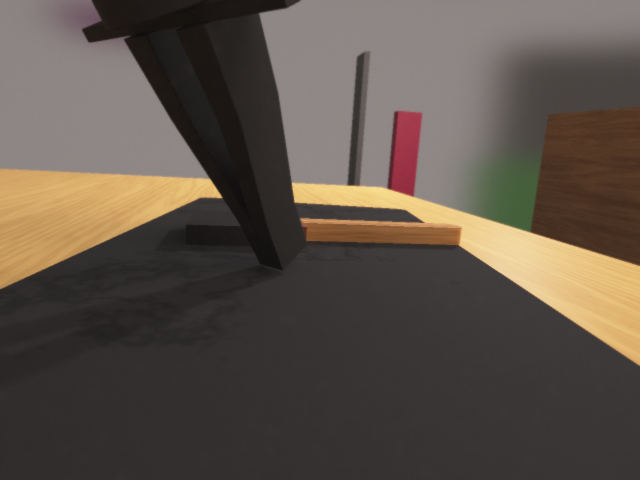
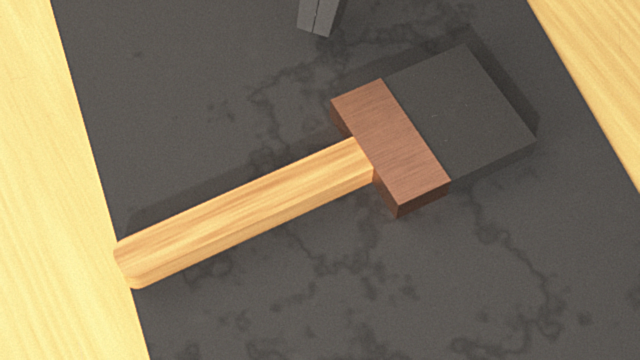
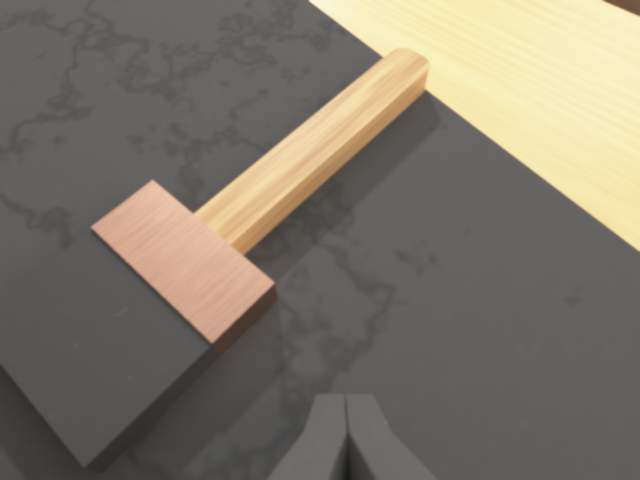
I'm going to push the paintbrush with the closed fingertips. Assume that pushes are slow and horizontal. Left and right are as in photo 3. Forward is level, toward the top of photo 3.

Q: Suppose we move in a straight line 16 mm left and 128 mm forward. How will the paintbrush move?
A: It slides, and turns counterclockwise by about 20° (seen from above).

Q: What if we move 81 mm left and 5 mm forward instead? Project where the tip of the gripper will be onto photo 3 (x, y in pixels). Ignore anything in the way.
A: (61, 415)

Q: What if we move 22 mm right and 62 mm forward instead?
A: (405, 239)
